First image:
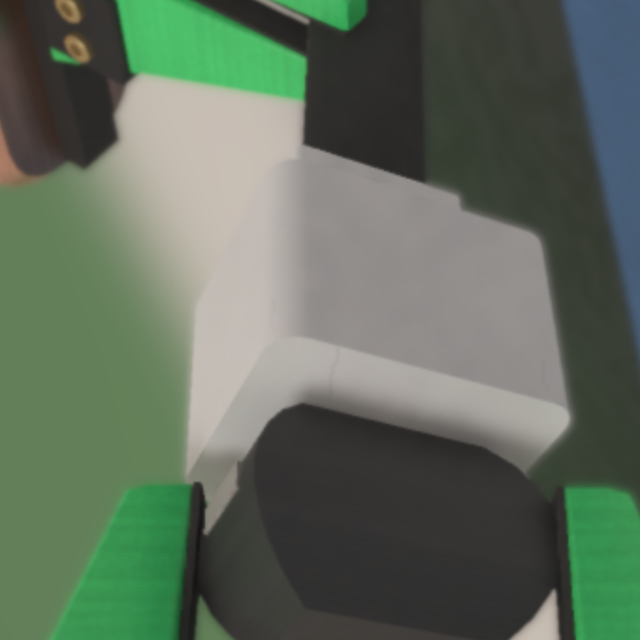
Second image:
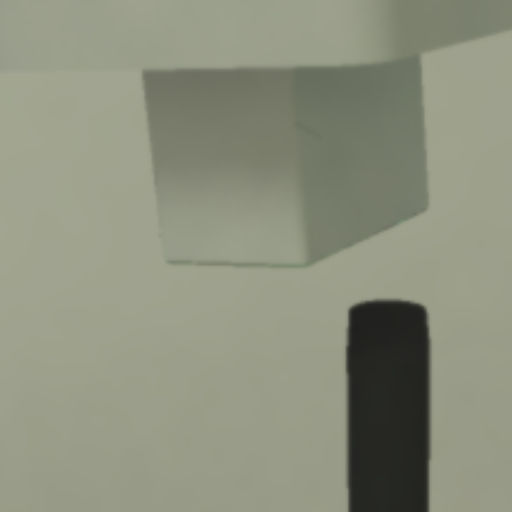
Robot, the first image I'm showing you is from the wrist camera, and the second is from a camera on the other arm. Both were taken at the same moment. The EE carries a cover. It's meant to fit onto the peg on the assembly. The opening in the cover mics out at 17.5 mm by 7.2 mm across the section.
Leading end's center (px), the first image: [361, 200]
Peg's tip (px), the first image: [362, 192]
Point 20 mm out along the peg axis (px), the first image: [360, 317]
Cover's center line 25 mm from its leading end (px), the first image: [369, 360]
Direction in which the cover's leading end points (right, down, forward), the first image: [-0.05, -0.78, 0.62]
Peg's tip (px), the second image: [388, 329]
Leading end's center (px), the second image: [303, 235]
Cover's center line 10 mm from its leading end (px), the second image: [291, 92]
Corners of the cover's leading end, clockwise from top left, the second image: [158, 264], [302, 207], [432, 209], [306, 269]
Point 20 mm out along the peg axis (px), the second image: [388, 47]
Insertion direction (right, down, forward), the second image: [-0.01, 0.92, 0.40]
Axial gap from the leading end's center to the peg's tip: 7.0 mm
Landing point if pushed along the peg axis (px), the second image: [305, 329]
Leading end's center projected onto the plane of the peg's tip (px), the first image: [362, 158]

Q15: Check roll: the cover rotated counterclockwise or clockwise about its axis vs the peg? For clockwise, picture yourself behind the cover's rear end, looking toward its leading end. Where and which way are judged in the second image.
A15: Clockwise

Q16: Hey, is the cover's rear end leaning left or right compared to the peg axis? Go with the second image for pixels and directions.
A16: Left

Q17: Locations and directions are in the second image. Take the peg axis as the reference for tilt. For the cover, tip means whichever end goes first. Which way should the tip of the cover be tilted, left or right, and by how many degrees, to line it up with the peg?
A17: Left, 4 degrees

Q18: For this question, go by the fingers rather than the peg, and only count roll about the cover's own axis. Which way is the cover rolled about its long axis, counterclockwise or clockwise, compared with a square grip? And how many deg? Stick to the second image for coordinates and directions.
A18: 24° clockwise

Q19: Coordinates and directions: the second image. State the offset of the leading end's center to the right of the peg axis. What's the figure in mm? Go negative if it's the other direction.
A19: -6.0

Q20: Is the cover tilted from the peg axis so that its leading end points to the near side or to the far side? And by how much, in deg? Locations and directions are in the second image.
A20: 3° to the near side

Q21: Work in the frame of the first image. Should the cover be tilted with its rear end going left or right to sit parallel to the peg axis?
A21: Left

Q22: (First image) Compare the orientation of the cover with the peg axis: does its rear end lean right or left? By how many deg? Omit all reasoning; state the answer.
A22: 3° right
